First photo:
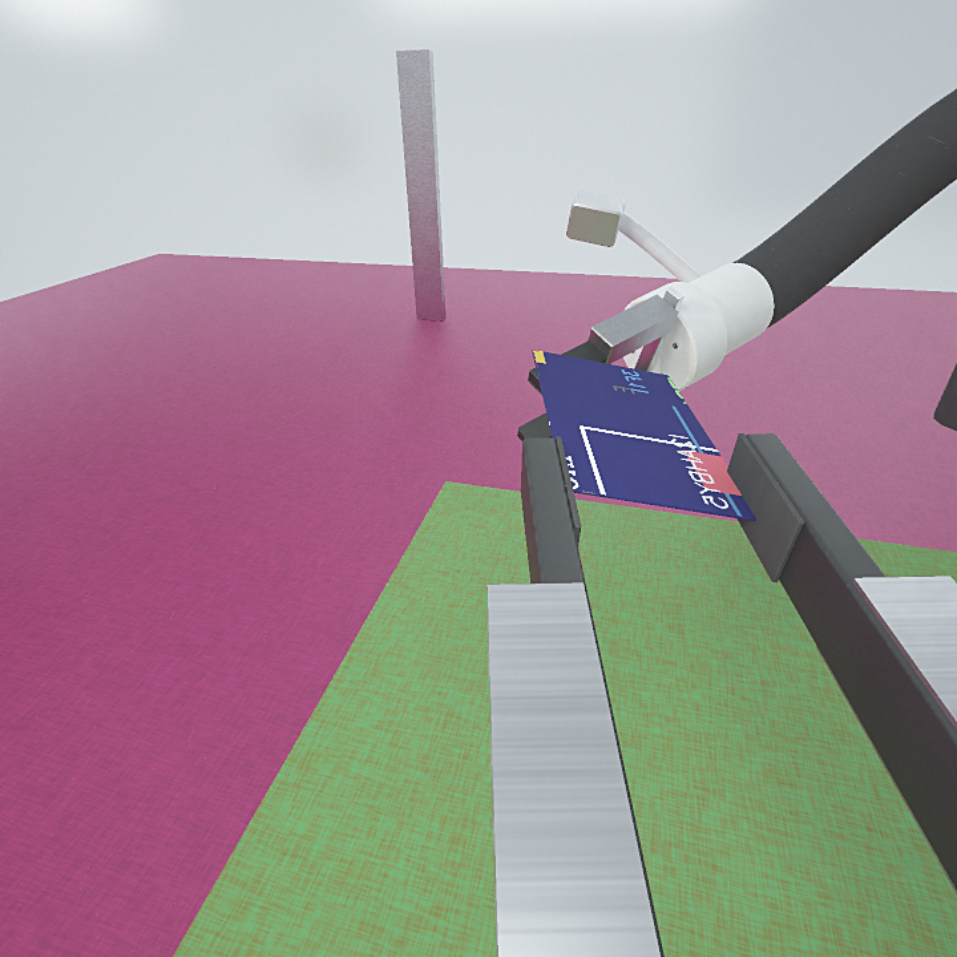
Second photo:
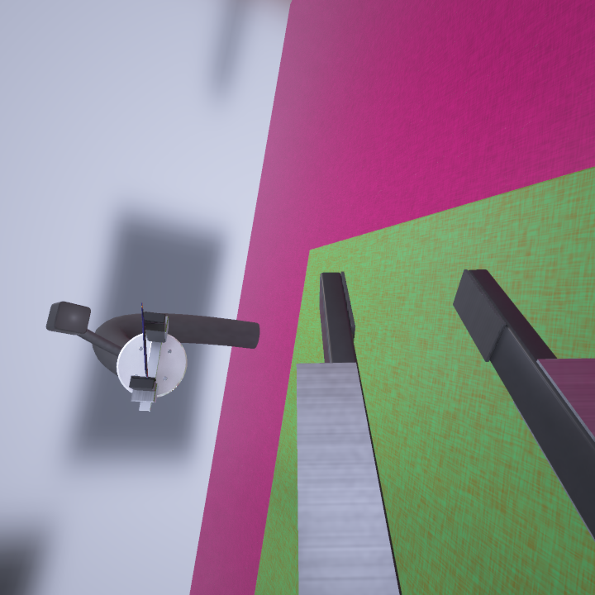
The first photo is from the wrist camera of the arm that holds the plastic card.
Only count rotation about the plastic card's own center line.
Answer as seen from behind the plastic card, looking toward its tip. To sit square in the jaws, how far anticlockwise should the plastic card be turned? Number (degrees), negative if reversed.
+13
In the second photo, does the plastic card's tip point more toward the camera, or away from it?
Toward
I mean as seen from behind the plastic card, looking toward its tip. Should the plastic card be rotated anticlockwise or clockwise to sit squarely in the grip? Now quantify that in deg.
13° anticlockwise
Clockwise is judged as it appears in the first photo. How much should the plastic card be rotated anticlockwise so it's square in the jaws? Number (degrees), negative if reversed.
+13
